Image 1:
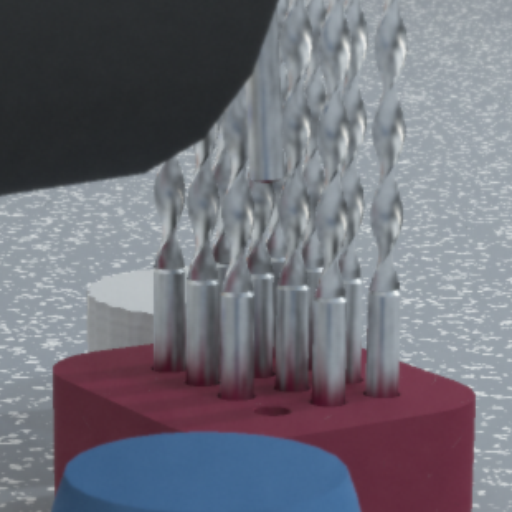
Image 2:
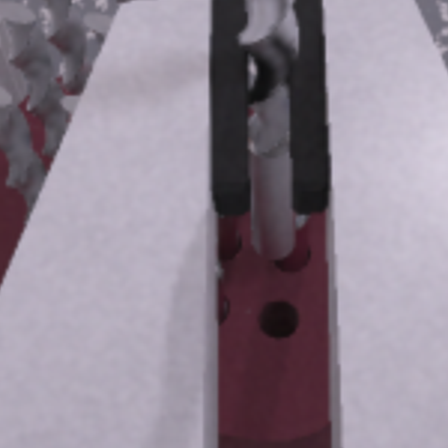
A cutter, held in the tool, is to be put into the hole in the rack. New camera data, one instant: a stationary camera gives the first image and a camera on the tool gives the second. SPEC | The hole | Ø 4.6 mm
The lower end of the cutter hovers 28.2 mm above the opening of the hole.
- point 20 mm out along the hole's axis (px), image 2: [277, 259]
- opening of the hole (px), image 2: [278, 319]
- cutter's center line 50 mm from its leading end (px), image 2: [266, 18]
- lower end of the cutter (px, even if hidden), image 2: [273, 240]
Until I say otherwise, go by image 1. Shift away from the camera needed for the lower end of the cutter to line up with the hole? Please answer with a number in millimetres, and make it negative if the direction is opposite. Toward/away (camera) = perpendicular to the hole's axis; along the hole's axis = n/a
+0.5
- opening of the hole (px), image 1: [272, 410]
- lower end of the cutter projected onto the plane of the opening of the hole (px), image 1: [264, 411]
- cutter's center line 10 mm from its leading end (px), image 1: [263, 95]
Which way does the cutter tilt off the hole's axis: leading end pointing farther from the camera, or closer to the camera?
farther
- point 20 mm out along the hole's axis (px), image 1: [274, 247]
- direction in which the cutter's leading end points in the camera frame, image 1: [0.03, 0.95, 0.31]
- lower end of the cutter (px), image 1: [267, 179]
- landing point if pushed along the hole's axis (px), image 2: [276, 328]
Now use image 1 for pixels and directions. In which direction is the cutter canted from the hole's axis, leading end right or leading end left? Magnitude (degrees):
right, 3°
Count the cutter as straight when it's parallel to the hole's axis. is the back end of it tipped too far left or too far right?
left
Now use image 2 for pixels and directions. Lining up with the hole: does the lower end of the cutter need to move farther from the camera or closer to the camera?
farther
